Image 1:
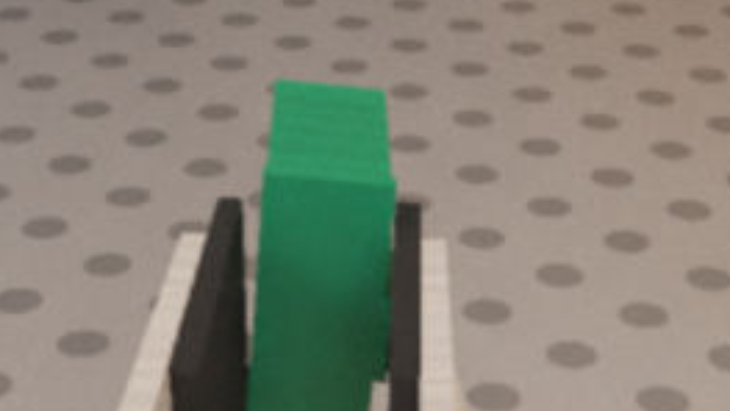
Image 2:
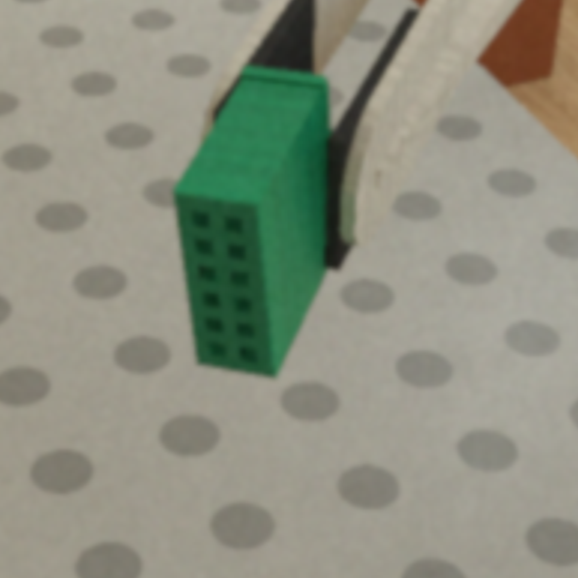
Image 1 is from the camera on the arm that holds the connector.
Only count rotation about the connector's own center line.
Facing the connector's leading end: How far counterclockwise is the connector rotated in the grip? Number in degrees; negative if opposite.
5
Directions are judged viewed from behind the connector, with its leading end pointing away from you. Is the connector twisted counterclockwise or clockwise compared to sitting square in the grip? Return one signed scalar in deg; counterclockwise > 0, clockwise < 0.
-5
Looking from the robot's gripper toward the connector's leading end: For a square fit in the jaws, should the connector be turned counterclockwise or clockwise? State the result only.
counterclockwise
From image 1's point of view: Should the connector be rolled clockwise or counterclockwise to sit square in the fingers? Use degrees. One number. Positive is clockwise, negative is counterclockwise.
-5
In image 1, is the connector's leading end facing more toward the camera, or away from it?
away
